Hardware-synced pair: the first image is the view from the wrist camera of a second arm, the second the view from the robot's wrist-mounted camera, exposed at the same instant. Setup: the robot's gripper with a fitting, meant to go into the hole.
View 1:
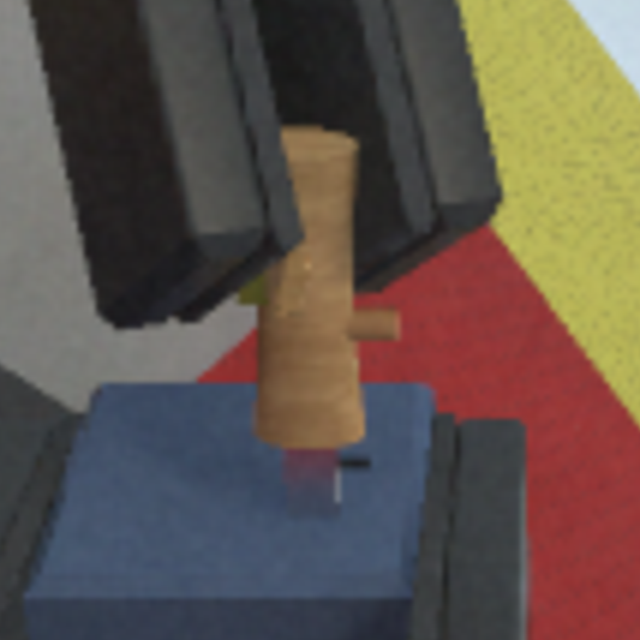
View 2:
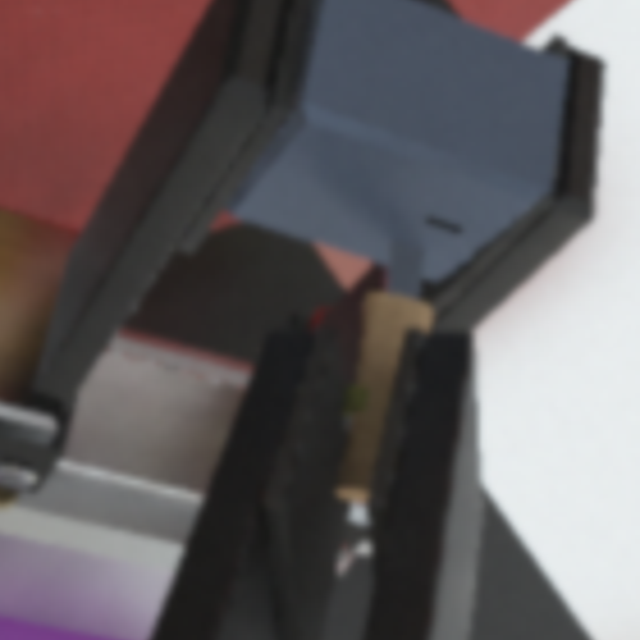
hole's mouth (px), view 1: (340, 462)
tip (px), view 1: (314, 514)
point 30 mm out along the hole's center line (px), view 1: (313, 61)
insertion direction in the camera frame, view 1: [-0.02, 0.83, 0.56]
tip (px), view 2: (407, 246)
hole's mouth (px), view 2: (444, 225)
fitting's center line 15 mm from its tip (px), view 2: (388, 380)
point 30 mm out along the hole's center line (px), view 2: (397, 509)
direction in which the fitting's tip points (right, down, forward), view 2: [0.08, -0.91, 0.40]
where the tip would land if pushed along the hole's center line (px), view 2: (408, 244)
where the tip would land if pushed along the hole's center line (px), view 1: (314, 516)
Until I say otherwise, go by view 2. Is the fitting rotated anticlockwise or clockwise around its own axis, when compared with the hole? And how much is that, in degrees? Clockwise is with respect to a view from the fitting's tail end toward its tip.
Unclear from this view: probably between 11° clockwise and 37° anticlockwise. A closer look or another angle would help.
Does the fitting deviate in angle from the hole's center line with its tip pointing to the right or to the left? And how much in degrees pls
1° left
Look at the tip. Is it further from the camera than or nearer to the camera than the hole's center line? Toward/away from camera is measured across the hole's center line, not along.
further
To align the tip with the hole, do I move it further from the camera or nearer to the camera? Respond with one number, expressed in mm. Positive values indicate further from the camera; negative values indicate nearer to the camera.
-6
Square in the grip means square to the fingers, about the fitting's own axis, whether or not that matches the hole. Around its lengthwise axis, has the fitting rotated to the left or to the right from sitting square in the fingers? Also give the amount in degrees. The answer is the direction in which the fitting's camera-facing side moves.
Hard to tell from this view: somewhere between 14° right and 62° right. I'd look again from closer, or from another side.
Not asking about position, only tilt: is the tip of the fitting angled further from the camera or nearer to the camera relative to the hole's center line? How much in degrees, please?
0°
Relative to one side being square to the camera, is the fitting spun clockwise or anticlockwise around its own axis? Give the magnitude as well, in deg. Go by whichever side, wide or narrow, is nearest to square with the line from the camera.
Hard to tell from this view: probably between 59° clockwise and 3° anticlockwise. A closer look or another angle would help.
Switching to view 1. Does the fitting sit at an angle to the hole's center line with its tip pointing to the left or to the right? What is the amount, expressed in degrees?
1° left
